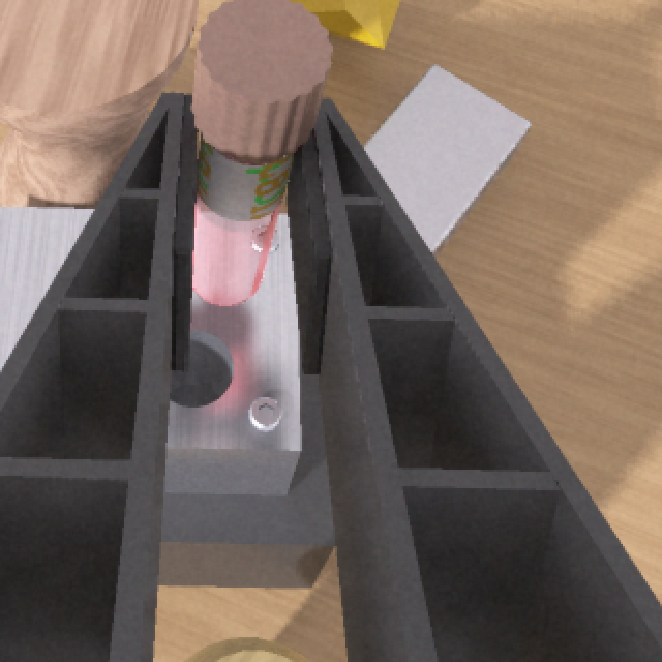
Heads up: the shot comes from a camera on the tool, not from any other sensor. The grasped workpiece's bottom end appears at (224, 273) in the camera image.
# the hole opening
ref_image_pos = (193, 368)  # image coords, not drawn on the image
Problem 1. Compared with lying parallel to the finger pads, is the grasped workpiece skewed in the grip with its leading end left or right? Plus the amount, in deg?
Left, 3°

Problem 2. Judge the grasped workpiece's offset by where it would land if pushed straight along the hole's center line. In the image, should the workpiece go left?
Yes

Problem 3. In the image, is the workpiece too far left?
No

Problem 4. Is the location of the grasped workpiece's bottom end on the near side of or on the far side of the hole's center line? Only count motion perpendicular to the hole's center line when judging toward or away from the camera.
Far side

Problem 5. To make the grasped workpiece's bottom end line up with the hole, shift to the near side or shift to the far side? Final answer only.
Near side
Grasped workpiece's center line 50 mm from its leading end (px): (256, 96)
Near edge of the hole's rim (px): (191, 407)
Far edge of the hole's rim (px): (195, 330)
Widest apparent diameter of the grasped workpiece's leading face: 69 px
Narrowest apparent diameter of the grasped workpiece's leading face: 62 px
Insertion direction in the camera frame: [-0.03, 0.52, 0.85]
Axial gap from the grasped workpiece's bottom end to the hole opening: 10 mm
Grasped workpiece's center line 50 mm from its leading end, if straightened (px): (237, 95)
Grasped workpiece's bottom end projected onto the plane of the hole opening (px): (222, 298)
